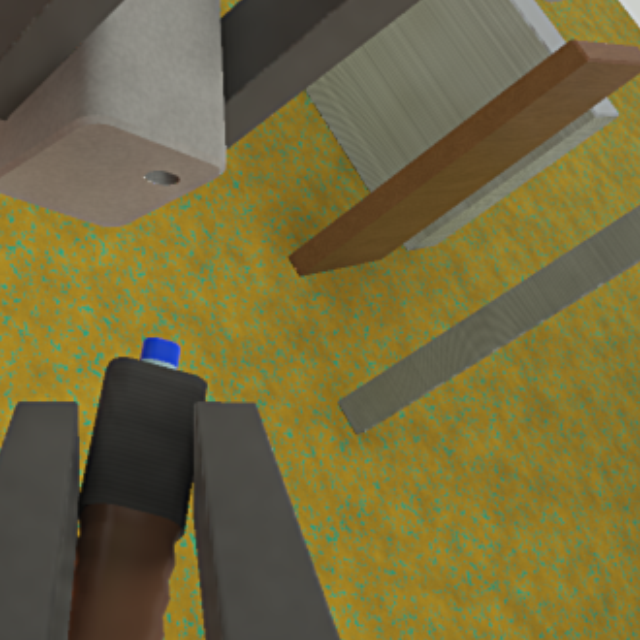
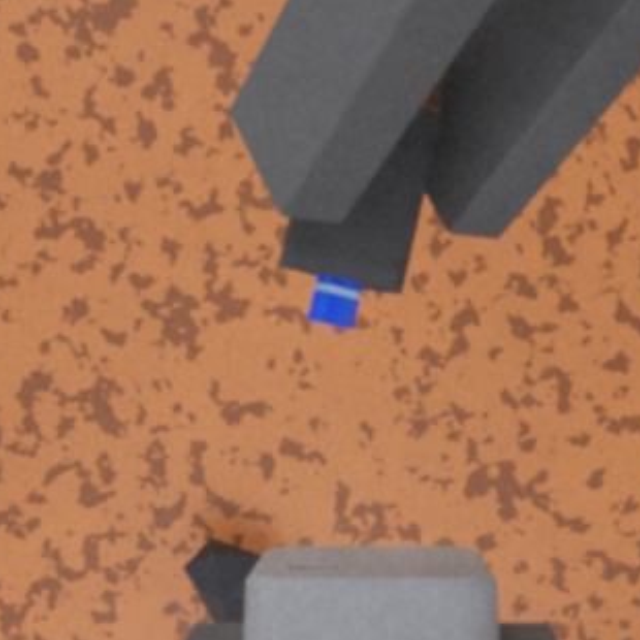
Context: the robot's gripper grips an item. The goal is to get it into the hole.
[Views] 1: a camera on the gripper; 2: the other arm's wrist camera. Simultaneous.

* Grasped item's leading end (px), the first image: x=162, y=344
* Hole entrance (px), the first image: x=162, y=178
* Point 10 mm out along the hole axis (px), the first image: x=163, y=245
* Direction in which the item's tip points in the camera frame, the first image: [0.18, -0.80, 0.57]
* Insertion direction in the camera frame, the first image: [0.01, -0.89, 0.46]
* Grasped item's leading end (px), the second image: x=330, y=324
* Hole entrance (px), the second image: x=314, y=567
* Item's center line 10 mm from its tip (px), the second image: x=352, y=228
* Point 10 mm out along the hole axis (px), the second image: x=314, y=468
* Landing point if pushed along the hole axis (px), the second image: x=329, y=569
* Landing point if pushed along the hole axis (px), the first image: x=160, y=170
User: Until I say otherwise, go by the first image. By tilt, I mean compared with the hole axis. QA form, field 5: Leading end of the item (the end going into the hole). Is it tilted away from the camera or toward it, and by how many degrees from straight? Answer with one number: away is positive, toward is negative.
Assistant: 8°
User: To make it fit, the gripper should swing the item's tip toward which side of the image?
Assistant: Left
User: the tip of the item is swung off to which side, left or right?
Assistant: right
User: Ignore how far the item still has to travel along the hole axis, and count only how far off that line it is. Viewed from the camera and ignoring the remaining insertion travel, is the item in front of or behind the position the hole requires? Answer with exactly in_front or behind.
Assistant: in_front
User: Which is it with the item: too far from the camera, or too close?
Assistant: Too close to the camera, 2 mm.
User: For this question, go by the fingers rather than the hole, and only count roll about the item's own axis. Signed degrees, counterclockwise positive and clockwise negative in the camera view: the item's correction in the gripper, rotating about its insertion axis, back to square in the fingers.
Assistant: 13°
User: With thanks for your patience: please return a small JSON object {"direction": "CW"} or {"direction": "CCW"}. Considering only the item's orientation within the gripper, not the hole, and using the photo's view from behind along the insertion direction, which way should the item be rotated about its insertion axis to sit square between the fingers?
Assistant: {"direction": "CCW"}
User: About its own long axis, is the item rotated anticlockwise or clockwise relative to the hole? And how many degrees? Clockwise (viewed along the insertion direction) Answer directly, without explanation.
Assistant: 26 degrees anticlockwise
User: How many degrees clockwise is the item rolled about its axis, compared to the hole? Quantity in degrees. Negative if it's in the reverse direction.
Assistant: -26
